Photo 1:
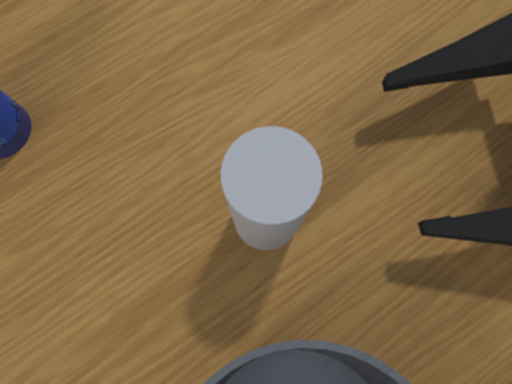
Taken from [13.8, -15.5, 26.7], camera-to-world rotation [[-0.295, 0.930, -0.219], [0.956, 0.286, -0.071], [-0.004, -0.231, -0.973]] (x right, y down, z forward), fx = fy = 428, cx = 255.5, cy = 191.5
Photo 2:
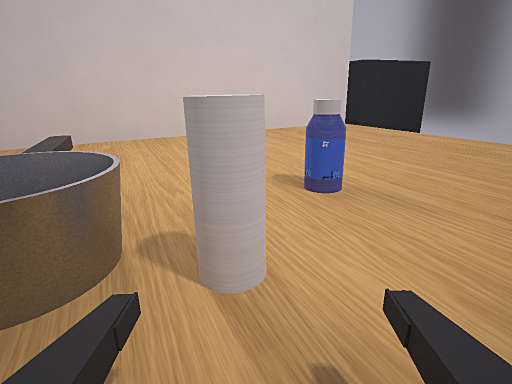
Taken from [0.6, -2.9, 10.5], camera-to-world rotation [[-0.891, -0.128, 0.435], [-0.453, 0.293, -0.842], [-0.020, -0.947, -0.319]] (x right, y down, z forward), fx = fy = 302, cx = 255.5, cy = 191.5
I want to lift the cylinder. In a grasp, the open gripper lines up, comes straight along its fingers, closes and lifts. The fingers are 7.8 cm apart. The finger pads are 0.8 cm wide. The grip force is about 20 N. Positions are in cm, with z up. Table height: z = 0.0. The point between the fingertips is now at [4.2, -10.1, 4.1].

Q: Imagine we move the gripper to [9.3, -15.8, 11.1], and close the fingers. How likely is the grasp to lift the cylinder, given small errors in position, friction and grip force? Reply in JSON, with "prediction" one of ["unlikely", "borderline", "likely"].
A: {"prediction": "unlikely"}
